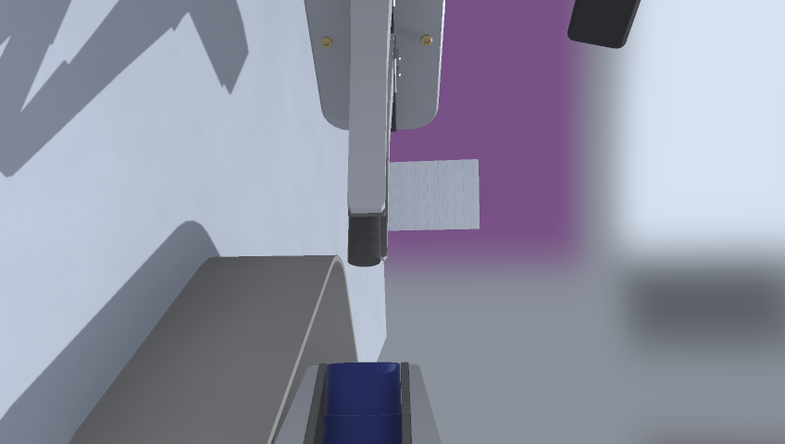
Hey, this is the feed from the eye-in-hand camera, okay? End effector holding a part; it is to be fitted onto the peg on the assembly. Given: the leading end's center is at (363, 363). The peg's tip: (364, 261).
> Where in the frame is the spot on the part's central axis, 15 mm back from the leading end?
(363, 431)
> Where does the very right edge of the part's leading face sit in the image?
(400, 363)
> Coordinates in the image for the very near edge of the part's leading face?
(363, 362)
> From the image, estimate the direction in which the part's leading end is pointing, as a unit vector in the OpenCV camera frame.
[-0.02, -0.95, 0.30]
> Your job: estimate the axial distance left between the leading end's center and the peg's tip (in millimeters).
28.3 mm
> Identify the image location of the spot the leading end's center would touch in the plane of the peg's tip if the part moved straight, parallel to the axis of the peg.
(364, 253)
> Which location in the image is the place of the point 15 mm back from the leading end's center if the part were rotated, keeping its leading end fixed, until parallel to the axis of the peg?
(362, 431)
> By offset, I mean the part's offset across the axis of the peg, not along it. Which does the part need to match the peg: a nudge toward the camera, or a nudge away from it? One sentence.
It needs a nudge away from the camera.
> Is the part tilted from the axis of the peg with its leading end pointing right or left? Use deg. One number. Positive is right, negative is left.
-1
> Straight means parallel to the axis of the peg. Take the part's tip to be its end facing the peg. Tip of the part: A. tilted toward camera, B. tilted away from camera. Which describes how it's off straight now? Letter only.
A
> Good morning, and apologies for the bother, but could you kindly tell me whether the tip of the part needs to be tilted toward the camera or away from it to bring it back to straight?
Away
